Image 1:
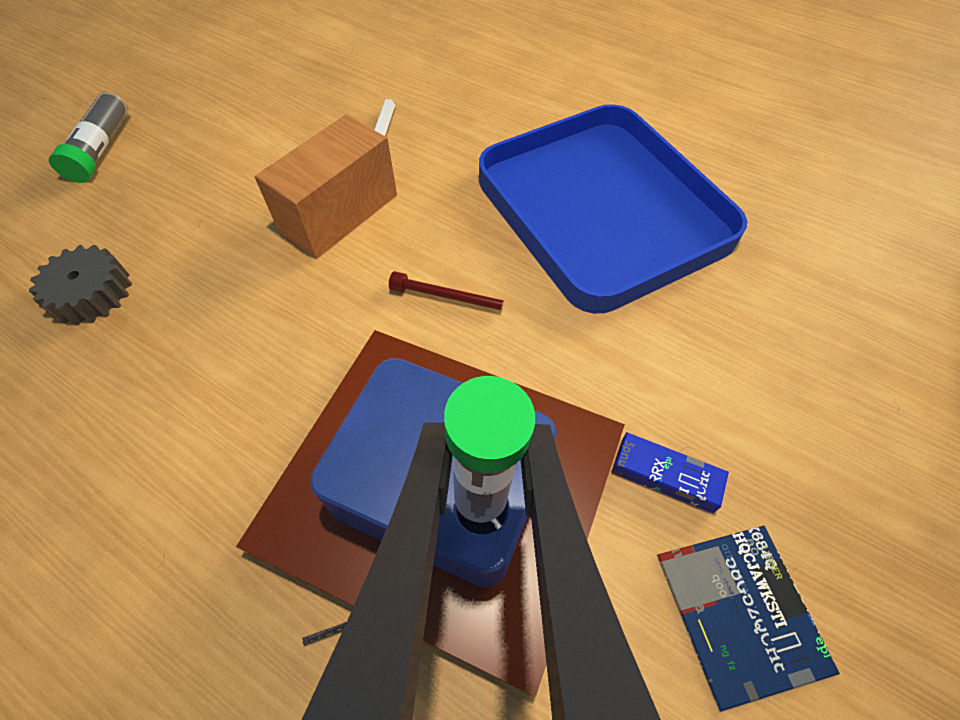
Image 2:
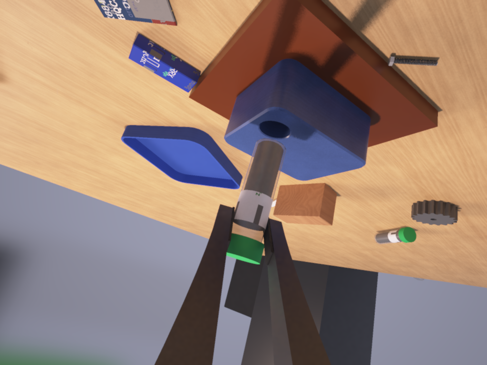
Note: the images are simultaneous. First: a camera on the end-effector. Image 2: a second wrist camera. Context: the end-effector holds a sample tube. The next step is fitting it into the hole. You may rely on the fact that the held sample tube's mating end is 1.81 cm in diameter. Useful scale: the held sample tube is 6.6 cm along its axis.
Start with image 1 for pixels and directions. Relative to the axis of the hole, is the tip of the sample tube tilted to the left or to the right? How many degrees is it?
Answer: Left, 2.0°

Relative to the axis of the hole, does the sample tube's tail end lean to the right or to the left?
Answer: Right

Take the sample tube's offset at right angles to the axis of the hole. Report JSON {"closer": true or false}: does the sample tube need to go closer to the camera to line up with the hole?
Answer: {"closer": true}

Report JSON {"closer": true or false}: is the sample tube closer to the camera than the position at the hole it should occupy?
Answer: {"closer": false}
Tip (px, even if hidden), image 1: (480, 496)
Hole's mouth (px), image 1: (482, 507)
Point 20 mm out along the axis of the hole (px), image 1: (482, 490)
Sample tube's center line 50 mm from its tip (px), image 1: (486, 440)
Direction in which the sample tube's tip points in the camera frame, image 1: [-0.03, 0.51, 0.86]
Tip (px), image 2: (271, 145)
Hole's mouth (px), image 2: (274, 130)
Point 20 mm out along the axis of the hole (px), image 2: (267, 160)
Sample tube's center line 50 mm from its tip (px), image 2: (247, 228)
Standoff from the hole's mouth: 10 mm
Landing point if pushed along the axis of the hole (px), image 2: (274, 131)
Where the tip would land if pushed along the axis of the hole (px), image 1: (480, 504)

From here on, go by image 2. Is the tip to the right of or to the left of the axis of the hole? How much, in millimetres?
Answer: 0 mm
